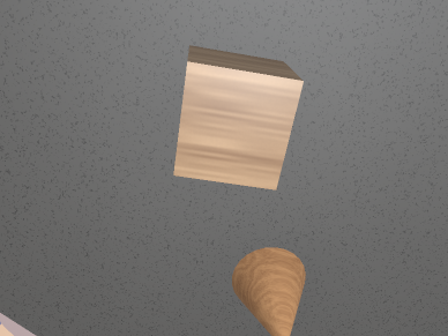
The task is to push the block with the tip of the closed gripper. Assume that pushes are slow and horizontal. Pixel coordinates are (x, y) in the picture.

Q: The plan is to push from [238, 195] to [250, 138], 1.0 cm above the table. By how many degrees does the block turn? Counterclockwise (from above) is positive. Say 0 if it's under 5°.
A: 9
